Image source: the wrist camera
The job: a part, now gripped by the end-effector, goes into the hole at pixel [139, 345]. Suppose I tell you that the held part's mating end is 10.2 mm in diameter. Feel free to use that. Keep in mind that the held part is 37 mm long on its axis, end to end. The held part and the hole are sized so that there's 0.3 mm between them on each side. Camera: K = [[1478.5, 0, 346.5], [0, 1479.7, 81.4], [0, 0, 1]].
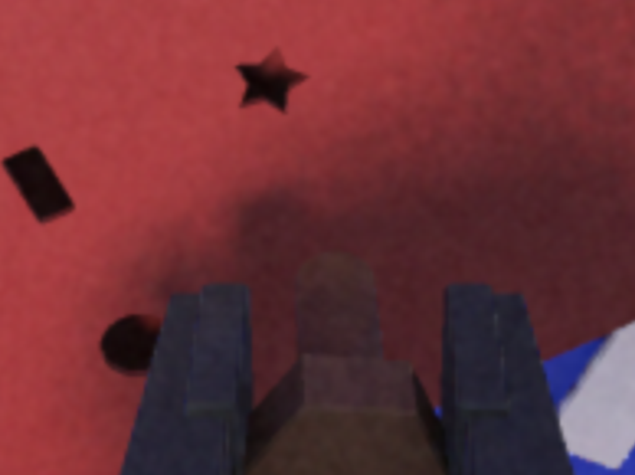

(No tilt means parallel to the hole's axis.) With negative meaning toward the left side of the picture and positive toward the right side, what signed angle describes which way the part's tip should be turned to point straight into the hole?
-6°
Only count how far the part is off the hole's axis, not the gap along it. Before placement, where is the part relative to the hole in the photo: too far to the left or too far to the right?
It's too far to the right.
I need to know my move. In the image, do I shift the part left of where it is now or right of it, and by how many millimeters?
Left of it, 26.7 mm
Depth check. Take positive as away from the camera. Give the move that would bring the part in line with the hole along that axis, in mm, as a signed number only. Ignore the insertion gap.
+16.3
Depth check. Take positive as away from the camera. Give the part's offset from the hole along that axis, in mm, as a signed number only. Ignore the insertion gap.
-16.3
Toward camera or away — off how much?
16.3 mm toward the camera.
